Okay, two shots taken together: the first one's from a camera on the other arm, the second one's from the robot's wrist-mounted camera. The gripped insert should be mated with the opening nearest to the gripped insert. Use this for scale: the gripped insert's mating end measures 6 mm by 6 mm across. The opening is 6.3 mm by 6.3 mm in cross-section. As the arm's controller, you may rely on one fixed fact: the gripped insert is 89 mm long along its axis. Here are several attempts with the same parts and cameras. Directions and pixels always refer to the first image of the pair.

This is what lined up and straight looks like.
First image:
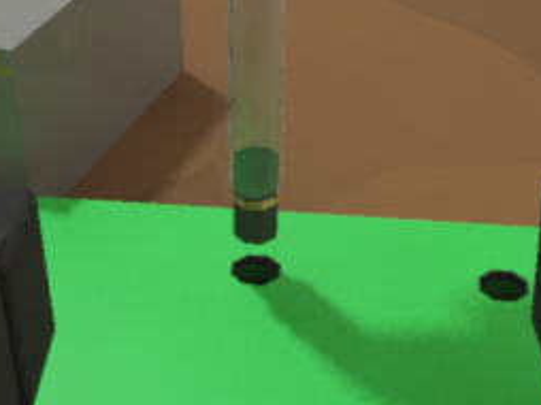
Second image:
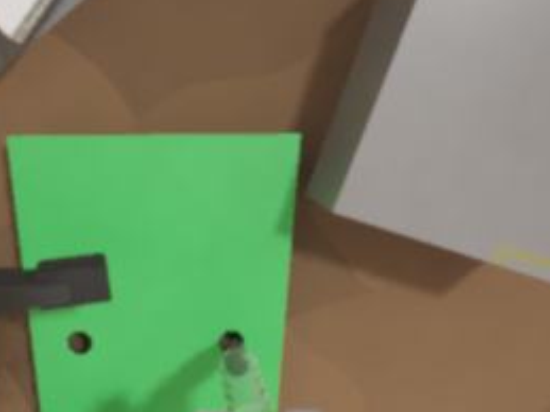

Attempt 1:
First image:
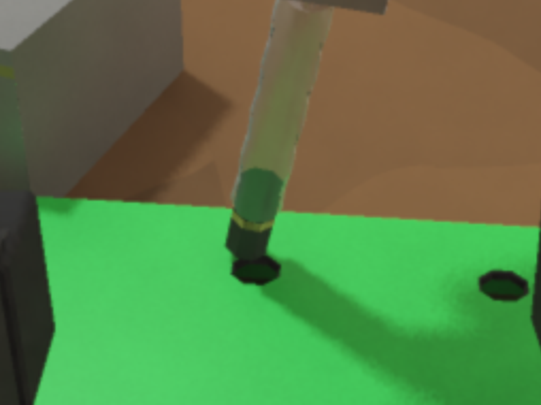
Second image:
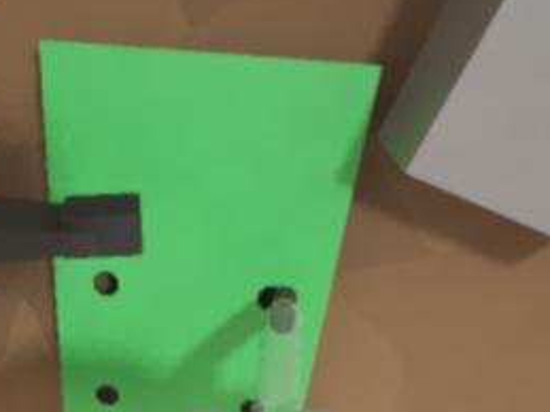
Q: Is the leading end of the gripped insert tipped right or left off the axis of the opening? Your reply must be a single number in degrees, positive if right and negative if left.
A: -10
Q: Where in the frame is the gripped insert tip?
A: [245, 246]
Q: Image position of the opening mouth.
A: [255, 269]
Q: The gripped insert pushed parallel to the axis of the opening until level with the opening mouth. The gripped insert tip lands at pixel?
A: [245, 254]

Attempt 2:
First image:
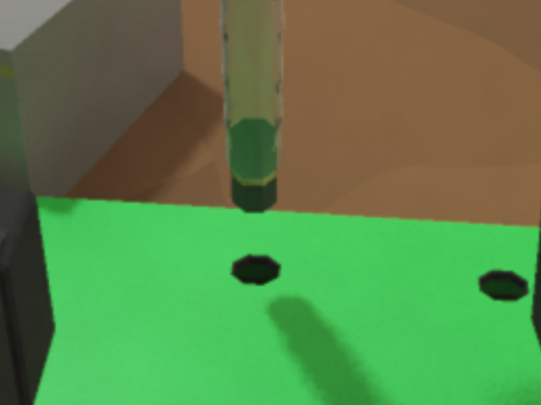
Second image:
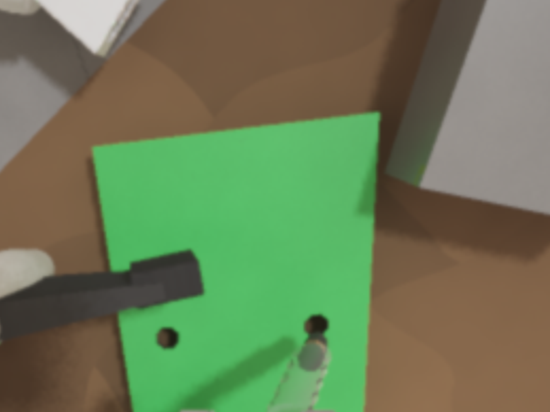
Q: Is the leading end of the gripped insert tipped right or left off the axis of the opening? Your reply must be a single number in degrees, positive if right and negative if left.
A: 0
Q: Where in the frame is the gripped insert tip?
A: [254, 196]
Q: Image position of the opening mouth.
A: [255, 269]
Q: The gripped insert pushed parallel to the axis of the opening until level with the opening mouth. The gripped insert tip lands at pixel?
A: [254, 277]

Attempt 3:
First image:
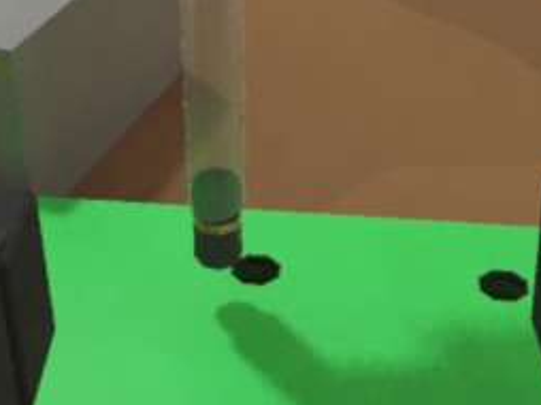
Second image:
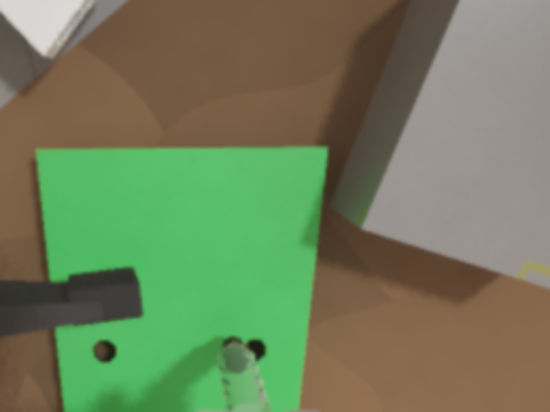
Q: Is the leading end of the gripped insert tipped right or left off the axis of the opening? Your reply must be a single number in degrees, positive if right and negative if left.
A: 0
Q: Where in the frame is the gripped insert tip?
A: [218, 256]
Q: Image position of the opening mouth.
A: [255, 269]
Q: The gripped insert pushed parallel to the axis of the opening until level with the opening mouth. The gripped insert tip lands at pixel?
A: [219, 299]

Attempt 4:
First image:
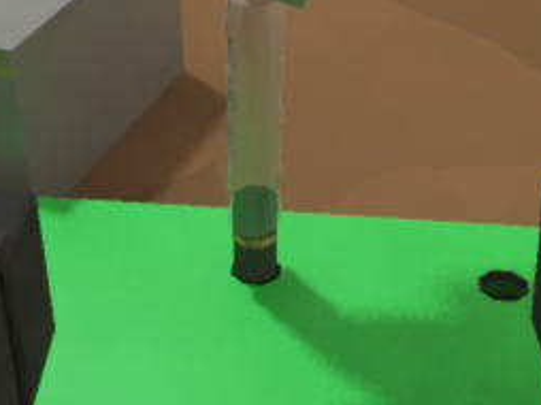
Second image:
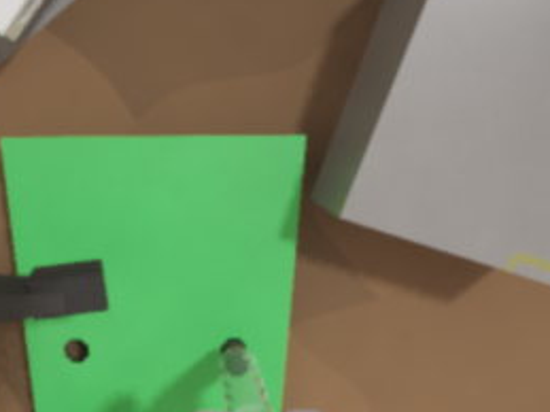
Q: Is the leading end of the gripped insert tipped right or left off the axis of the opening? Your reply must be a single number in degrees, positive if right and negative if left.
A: 0
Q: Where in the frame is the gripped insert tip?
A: [255, 268]
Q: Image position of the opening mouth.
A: [255, 269]
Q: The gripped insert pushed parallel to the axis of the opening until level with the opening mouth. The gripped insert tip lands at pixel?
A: [255, 269]

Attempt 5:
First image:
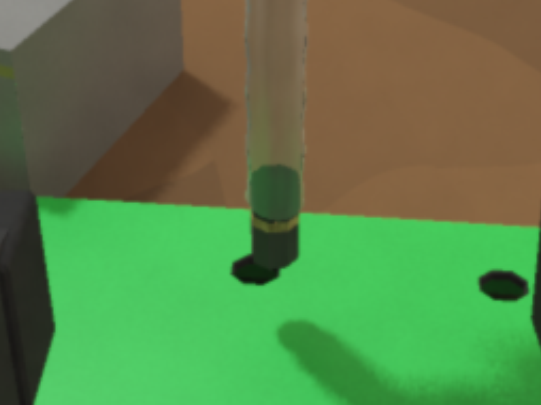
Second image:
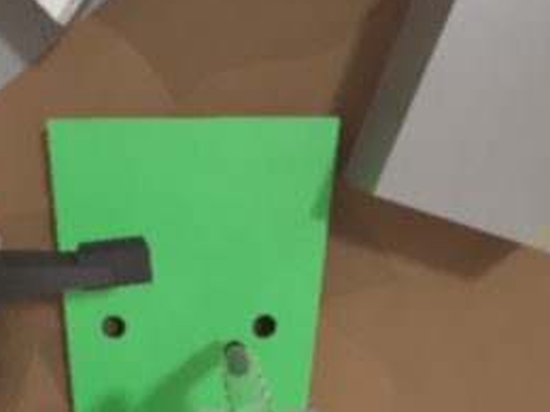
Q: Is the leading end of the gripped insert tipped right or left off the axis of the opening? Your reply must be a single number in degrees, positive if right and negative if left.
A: 0
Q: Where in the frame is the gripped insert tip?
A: [274, 255]
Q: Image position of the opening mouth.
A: [255, 269]
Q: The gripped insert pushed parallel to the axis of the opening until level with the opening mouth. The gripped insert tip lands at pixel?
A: [273, 312]
